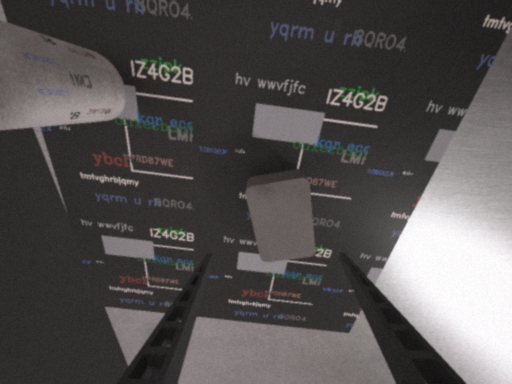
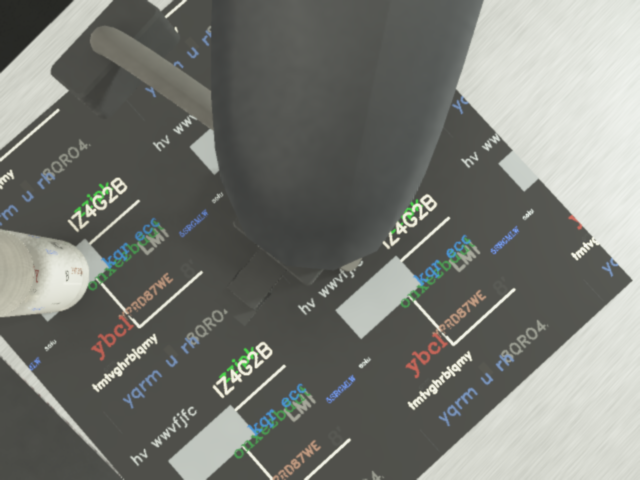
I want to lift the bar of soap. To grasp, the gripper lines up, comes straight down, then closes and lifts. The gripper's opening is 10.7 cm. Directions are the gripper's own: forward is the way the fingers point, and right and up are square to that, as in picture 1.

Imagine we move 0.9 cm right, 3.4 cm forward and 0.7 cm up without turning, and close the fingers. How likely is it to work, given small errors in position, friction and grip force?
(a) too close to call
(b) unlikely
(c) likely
a
